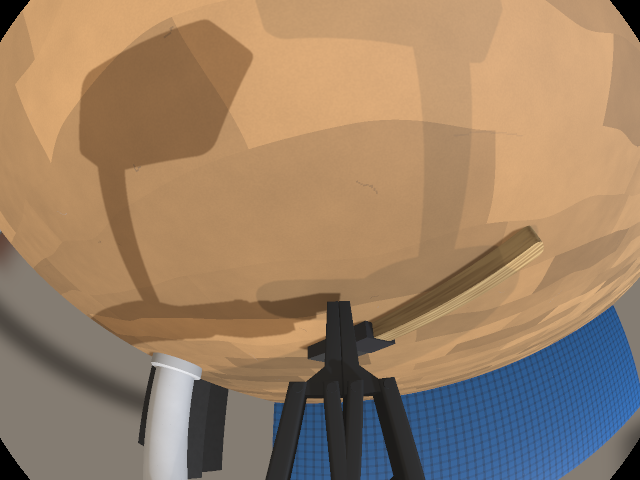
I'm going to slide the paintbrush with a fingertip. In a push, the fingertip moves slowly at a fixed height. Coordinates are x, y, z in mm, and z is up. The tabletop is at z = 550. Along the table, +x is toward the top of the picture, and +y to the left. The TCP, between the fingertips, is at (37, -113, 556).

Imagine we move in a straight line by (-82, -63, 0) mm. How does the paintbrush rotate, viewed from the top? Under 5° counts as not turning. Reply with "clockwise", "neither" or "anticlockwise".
anticlockwise

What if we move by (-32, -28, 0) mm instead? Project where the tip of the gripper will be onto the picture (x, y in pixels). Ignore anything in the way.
(374, 328)

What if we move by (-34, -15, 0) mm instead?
(356, 330)

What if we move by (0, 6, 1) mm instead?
(327, 311)
